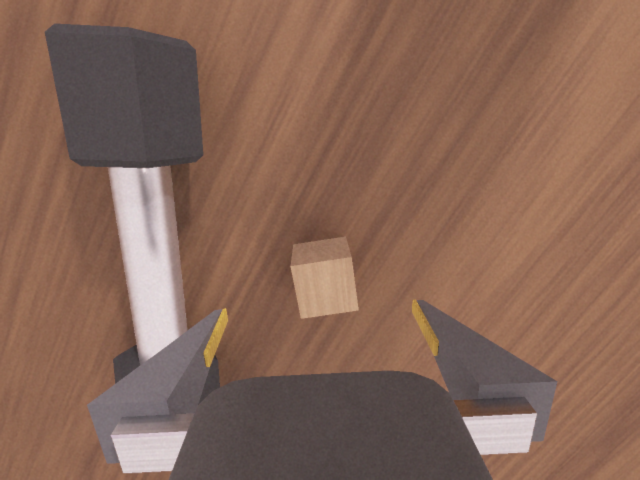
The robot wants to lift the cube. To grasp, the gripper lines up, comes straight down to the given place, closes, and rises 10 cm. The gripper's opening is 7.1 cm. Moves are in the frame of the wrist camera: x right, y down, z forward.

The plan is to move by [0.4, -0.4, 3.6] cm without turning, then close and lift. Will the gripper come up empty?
No.

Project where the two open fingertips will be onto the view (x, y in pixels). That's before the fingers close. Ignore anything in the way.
[255, 289] and [401, 282]

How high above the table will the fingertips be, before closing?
2.5 cm

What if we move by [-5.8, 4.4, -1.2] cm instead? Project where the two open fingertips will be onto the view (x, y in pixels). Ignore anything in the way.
[51, 447] and [255, 437]

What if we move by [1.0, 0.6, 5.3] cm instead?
[271, 305] and [404, 298]

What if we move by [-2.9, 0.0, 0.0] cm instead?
[152, 314] and [337, 305]

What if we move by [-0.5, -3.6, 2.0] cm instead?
[228, 222] and [389, 214]

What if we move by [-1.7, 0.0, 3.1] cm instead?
[207, 300] and [357, 293]

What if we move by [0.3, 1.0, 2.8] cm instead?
[250, 322] and [402, 314]

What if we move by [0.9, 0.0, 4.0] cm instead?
[266, 297] and [408, 290]
